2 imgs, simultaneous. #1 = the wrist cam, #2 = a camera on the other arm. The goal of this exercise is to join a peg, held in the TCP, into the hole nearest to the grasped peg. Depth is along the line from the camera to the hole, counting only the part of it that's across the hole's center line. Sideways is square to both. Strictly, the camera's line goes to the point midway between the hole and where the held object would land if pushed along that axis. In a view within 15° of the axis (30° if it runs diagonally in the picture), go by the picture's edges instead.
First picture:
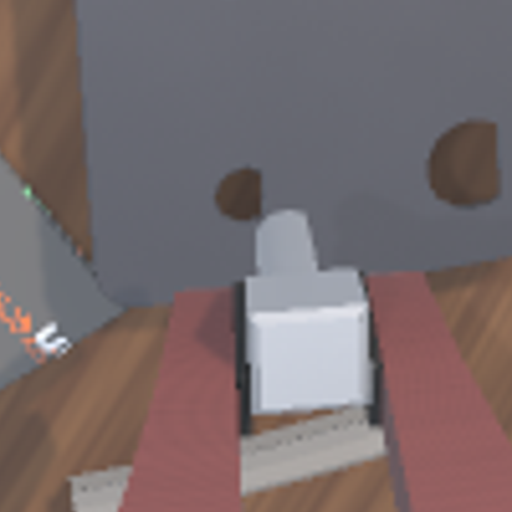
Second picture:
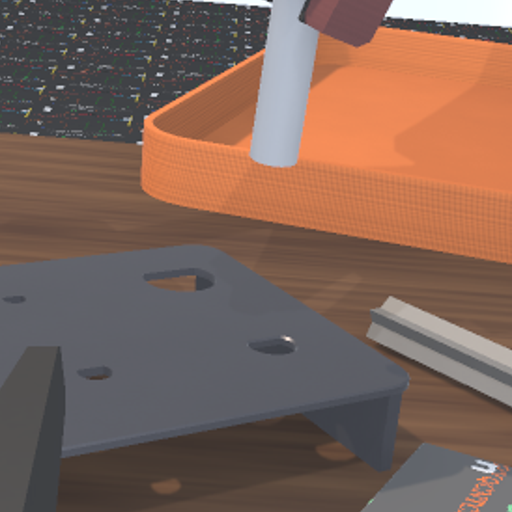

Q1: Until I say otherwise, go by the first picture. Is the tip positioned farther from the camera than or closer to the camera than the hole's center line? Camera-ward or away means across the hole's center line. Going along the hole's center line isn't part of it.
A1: closer
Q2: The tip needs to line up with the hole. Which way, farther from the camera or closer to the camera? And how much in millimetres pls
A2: farther, 2 mm
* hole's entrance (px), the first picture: (245, 196)
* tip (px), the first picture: (287, 240)
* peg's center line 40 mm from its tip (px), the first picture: (306, 343)
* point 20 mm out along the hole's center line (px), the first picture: (262, 229)
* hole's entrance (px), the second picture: (272, 344)
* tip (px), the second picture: (273, 157)
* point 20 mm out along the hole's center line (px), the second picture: (282, 246)
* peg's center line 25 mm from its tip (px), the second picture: (295, 20)
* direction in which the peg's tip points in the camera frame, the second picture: [-0.14, 0.84, 0.53]
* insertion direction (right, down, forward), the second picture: [-0.08, 0.89, 0.46]
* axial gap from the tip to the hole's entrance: 37 mm
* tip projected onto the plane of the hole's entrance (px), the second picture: (255, 343)
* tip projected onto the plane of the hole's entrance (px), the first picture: (252, 178)
